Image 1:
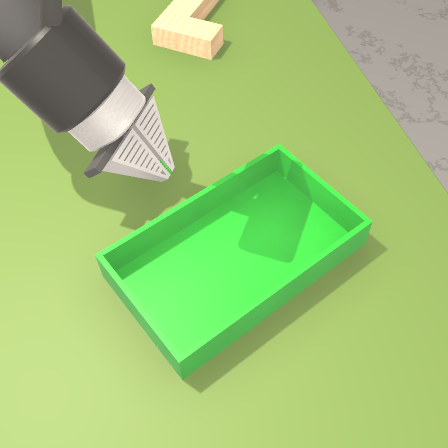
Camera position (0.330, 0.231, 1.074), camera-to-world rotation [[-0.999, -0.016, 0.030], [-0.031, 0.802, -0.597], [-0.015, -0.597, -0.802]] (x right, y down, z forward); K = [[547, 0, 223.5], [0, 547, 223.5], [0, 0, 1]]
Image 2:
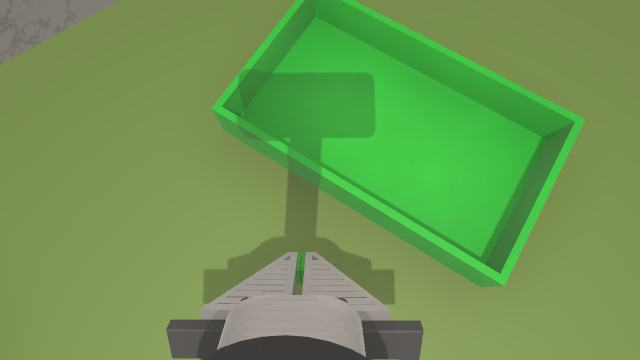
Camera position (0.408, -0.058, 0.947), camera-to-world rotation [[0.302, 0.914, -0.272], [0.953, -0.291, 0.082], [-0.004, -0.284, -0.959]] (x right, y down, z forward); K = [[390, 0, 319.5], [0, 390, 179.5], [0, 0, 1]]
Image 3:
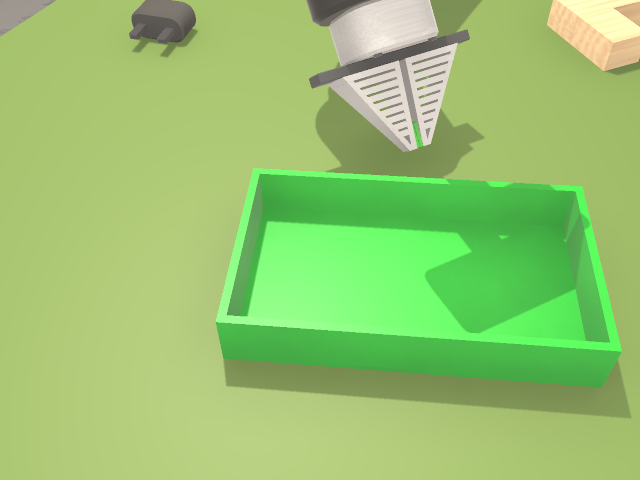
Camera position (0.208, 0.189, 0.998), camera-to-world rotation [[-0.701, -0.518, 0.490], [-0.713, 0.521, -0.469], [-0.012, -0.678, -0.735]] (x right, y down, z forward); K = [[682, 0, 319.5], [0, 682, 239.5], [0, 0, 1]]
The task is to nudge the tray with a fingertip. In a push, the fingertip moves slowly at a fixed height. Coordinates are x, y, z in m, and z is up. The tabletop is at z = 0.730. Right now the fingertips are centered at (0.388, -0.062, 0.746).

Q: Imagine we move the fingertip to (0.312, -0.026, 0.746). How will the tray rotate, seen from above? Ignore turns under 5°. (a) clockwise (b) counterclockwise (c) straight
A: a

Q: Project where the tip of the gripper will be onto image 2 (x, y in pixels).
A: (323, 110)

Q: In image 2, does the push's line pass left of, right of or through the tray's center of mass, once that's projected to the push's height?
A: Left of it

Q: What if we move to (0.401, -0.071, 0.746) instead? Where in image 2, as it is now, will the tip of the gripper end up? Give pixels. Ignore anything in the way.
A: (291, 289)
